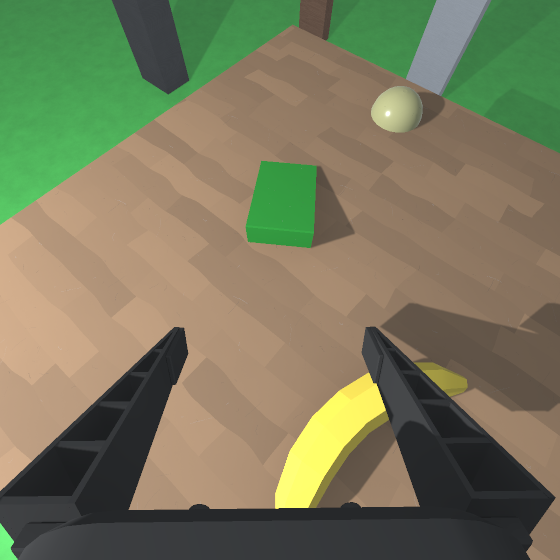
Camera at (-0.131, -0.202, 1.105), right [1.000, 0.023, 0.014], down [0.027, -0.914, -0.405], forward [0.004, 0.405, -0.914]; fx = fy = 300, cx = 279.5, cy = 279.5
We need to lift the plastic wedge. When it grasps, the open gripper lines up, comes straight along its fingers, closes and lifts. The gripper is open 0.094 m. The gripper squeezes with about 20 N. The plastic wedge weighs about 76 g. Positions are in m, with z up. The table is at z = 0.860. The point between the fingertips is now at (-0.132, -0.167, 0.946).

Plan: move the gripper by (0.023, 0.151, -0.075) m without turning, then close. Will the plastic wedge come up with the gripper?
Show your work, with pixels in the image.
Open fingertips: (255, 202) and (352, 202)
Their height above the table: 0.012 m
Way in: a finger hits the plastic wedge at (249, 218).
Answer: No.

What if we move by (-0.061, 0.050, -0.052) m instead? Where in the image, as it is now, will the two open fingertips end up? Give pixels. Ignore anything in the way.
(133, 287) and (258, 287)

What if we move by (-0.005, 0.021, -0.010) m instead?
(187, 307) and (346, 307)

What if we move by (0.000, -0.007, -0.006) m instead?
(187, 355) and (361, 354)

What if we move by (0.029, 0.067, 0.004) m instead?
(248, 229) and (402, 230)

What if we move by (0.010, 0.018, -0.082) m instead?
(230, 340) and (346, 340)

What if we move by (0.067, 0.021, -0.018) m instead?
(308, 315) and (460, 315)

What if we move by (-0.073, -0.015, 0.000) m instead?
(38, 367) and (224, 366)

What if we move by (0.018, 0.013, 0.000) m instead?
(223, 318) and (394, 318)
